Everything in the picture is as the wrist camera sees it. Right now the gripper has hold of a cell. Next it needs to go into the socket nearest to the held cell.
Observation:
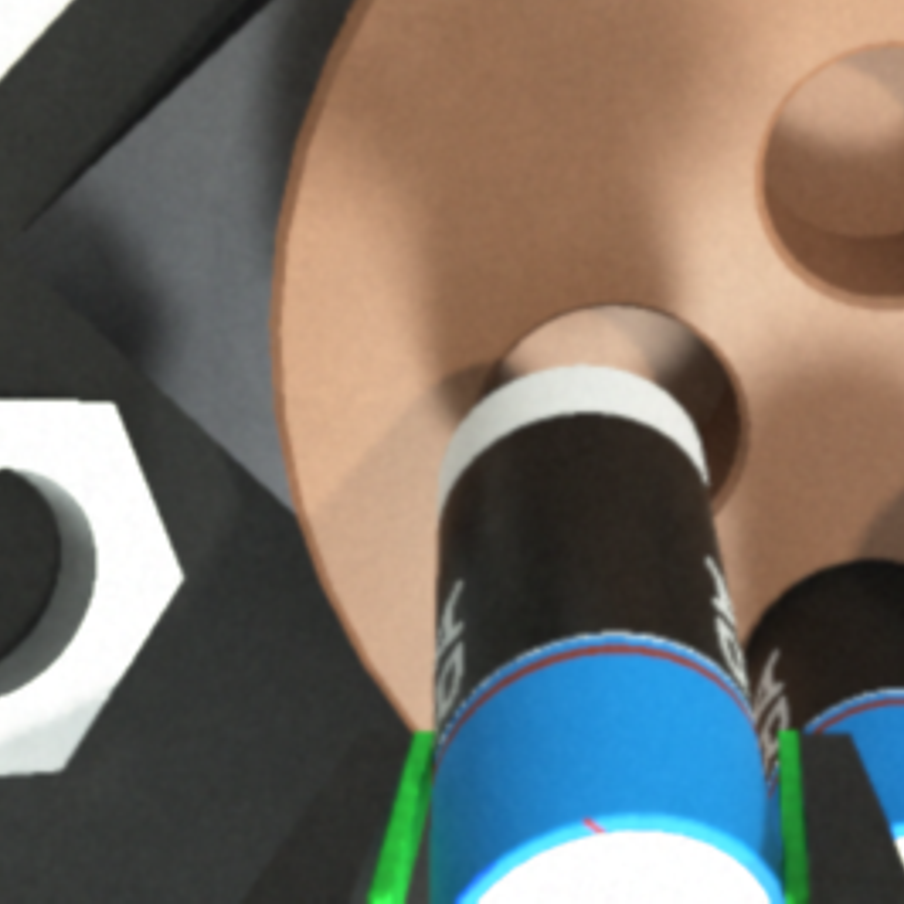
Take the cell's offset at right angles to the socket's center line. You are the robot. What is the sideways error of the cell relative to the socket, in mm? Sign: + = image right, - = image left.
-4.0 mm
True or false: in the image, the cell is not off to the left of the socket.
False
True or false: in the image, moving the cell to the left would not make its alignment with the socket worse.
False
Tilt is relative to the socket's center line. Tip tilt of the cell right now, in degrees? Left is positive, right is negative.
+4°
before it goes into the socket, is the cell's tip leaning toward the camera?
yes
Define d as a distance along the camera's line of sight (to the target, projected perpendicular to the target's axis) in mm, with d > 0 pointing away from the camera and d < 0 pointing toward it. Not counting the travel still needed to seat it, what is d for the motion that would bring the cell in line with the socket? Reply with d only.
1.2
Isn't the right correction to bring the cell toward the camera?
No
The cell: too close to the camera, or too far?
Too close
